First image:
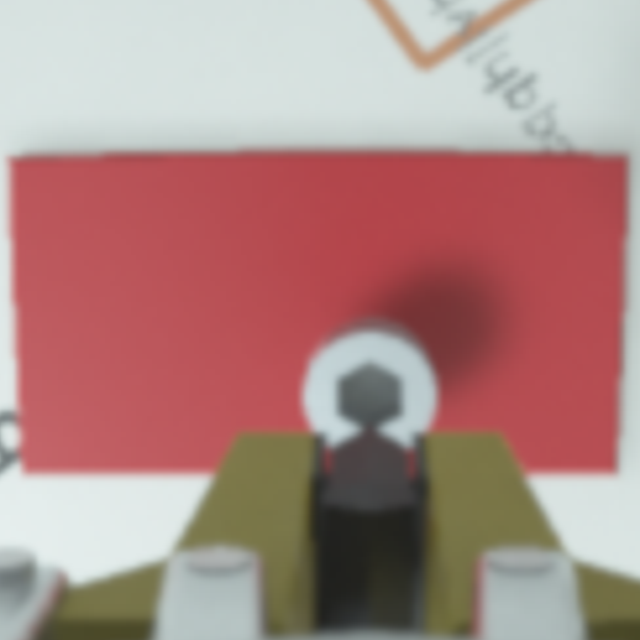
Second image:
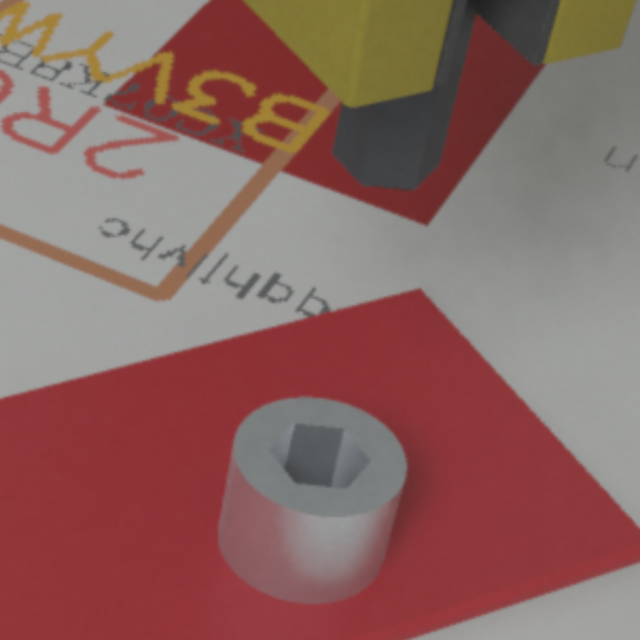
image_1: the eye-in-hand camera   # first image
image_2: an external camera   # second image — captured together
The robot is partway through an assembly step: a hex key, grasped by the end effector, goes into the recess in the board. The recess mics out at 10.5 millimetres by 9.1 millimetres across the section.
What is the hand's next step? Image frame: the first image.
It's lined up and straight, so slide it straight in.
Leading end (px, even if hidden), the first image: (369, 464)
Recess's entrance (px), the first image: (370, 397)
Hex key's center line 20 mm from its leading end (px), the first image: (369, 514)
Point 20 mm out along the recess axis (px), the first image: (370, 431)
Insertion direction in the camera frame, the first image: [-0.01, -0.29, 0.96]
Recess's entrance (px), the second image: (320, 455)
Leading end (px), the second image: (384, 164)
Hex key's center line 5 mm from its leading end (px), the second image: (394, 118)
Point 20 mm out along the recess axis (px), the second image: (353, 304)
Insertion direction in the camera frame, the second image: [-0.07, 0.72, 0.69]
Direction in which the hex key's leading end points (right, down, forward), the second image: [-0.07, 0.72, 0.69]
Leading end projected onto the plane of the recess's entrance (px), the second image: (319, 455)
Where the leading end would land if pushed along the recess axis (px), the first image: (369, 397)
